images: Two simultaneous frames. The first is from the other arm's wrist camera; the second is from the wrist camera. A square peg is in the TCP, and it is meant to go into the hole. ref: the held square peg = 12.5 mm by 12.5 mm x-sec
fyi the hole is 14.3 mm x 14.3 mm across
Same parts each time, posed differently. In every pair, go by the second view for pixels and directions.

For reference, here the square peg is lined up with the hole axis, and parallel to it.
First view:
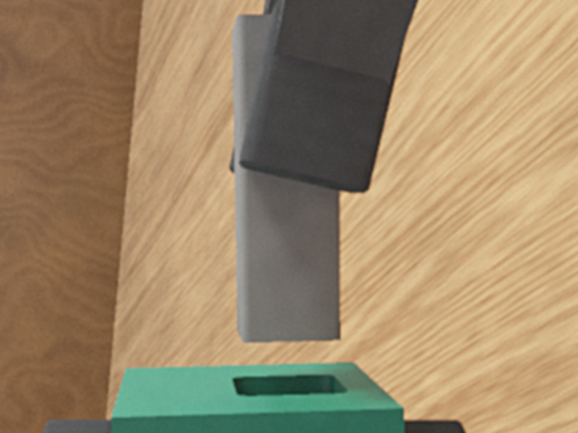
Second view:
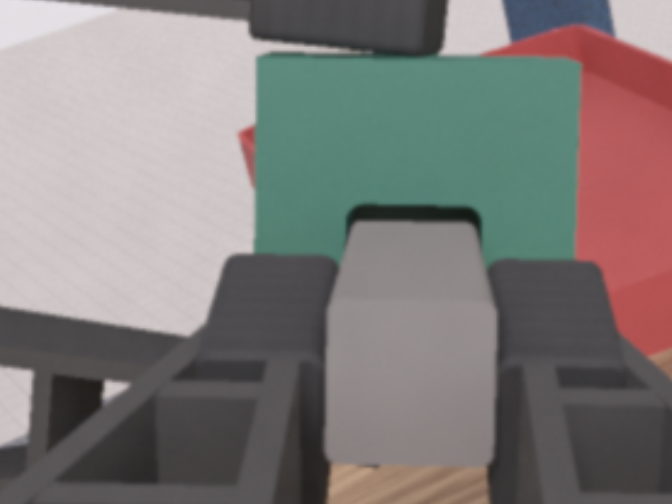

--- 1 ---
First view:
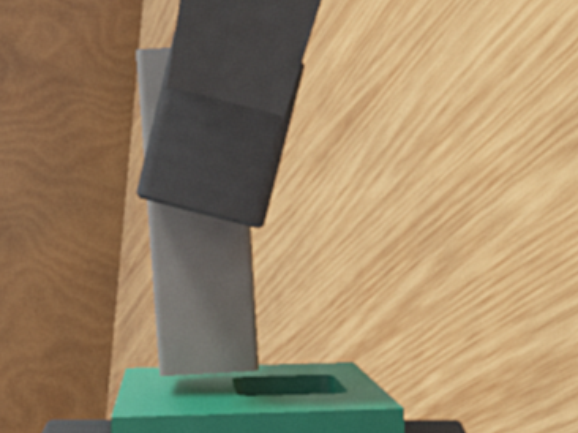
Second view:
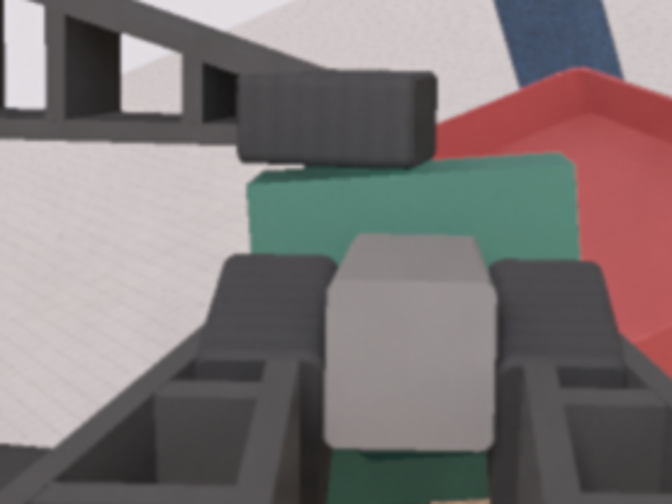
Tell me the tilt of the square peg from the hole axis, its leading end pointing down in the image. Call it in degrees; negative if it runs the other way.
2
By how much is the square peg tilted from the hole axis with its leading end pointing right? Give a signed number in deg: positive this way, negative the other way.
0
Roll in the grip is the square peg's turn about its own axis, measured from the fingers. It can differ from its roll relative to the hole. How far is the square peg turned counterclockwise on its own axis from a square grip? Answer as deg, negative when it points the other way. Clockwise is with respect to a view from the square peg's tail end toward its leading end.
0
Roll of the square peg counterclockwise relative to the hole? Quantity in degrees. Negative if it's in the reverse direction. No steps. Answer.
-5
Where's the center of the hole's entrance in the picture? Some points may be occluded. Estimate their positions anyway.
(422,389)

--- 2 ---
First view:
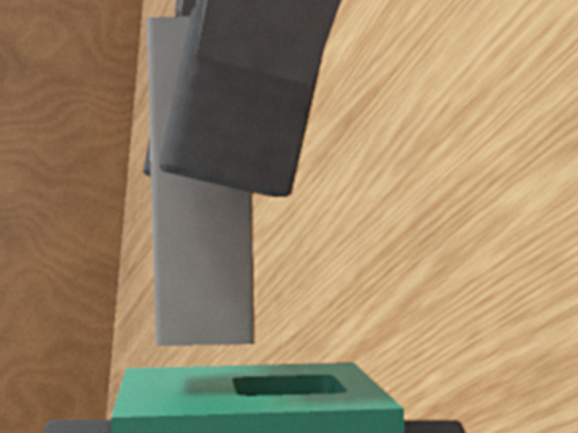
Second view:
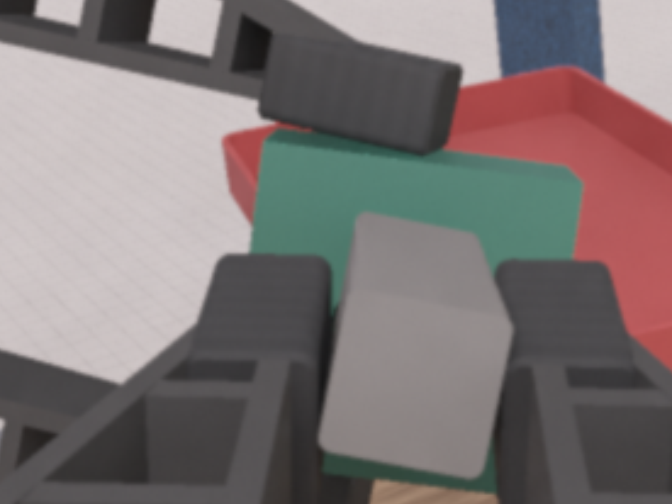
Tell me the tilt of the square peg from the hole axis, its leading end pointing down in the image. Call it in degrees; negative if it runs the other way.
0
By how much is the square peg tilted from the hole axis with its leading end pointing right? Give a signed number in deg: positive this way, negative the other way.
-1
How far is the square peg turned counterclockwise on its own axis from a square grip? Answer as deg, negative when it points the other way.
-10
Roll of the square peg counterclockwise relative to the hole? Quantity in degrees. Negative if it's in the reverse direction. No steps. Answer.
-4
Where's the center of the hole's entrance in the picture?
(394,370)

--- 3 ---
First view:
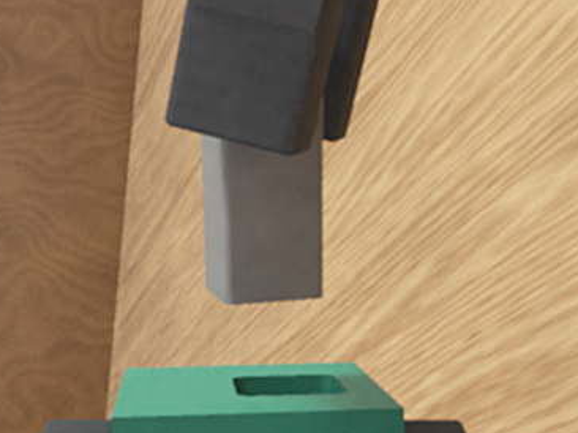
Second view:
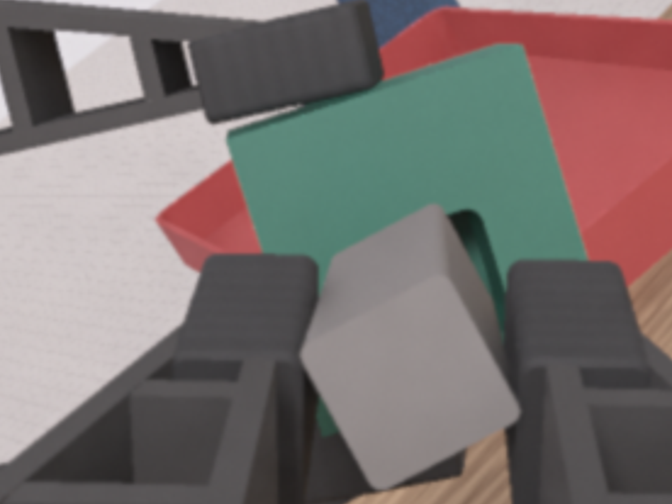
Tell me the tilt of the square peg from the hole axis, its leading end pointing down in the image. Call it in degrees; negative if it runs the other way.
-1
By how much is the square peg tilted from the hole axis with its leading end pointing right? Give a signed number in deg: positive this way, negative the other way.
6
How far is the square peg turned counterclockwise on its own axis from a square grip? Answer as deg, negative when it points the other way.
29
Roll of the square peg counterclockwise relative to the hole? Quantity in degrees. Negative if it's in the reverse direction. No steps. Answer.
11
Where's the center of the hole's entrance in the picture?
(435,286)
